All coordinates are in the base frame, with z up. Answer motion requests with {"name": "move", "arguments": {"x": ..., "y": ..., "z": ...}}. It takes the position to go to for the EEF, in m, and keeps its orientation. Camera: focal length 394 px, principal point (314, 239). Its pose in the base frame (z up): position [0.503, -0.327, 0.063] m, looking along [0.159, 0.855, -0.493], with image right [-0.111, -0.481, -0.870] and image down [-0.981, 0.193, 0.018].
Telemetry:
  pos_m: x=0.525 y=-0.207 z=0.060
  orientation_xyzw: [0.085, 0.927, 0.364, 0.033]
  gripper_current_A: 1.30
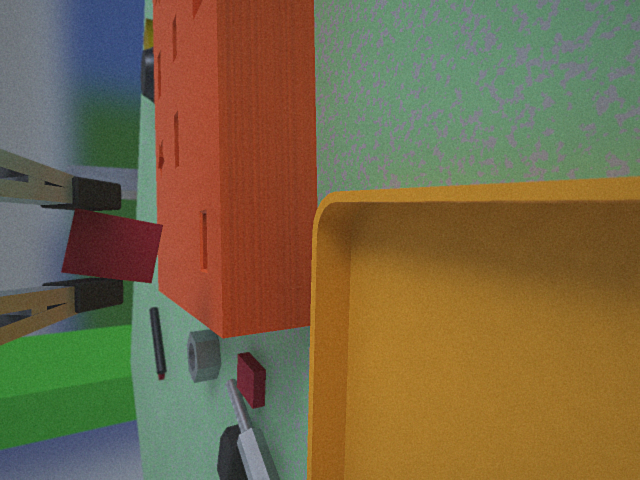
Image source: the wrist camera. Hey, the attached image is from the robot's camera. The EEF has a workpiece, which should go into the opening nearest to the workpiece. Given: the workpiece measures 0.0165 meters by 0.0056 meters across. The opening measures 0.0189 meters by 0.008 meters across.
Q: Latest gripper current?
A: 1.30 A
